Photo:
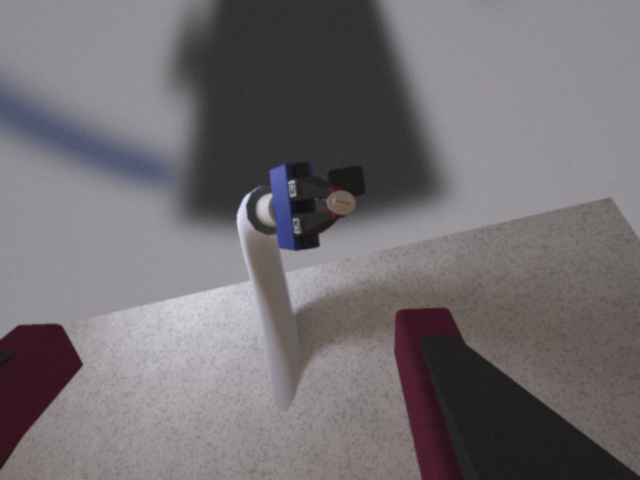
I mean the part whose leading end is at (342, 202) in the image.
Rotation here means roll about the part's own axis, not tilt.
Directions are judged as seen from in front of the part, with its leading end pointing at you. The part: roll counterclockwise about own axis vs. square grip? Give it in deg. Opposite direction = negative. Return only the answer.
-18.5
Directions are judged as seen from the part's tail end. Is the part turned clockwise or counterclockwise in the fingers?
counterclockwise
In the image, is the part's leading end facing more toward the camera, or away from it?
toward
